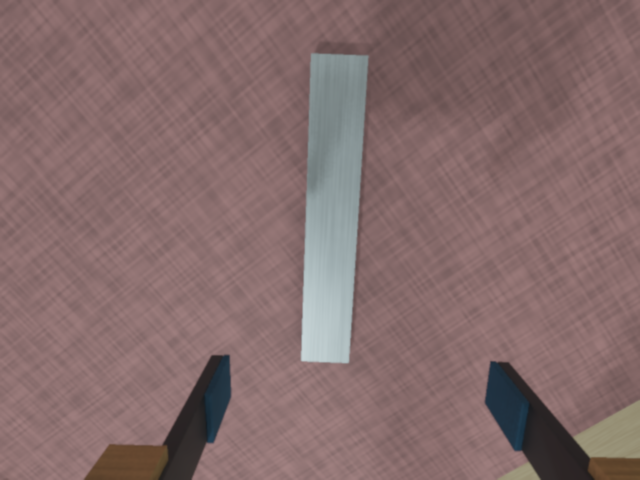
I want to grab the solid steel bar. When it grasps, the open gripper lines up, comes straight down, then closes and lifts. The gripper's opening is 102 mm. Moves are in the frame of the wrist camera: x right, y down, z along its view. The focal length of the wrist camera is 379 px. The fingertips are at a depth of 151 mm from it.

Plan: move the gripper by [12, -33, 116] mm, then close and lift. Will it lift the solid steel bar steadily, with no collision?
No.
